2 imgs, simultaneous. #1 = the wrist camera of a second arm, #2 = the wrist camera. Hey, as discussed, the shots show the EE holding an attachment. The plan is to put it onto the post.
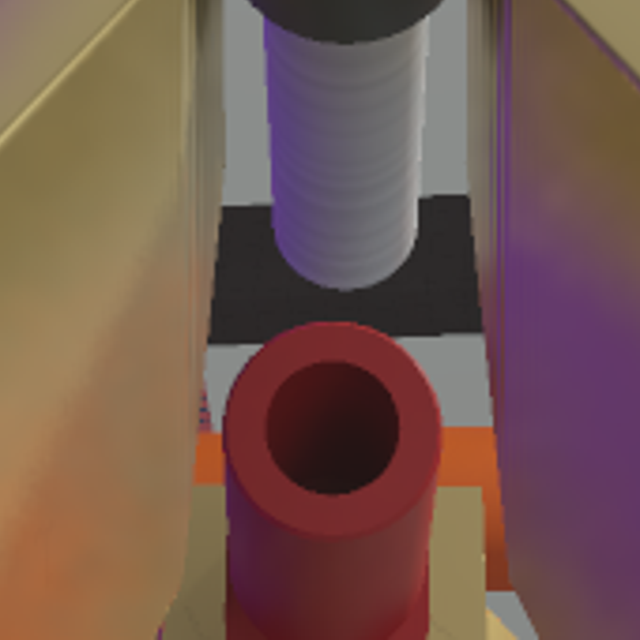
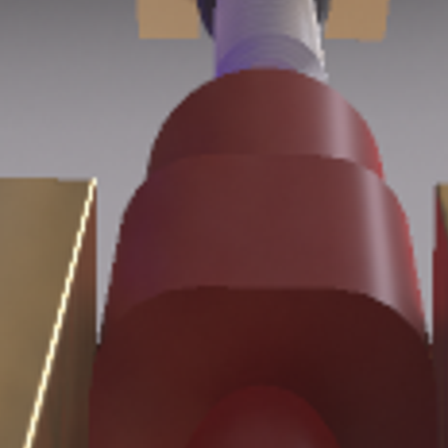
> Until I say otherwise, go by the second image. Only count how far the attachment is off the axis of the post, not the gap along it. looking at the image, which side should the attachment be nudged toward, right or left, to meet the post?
right
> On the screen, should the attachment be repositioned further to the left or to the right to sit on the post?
It should be repositioned further to the right.
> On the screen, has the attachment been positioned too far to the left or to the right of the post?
It has been positioned too far to the left.
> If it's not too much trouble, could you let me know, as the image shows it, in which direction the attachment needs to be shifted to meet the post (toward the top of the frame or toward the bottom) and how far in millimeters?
Toward the bottom of the frame, 1.1 mm
